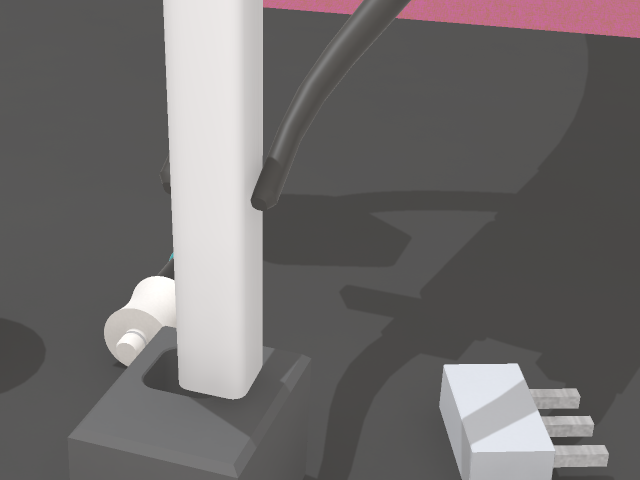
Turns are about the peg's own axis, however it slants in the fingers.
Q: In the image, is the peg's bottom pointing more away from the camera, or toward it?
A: Away

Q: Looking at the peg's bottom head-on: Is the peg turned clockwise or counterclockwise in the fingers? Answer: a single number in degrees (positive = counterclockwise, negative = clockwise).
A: -1
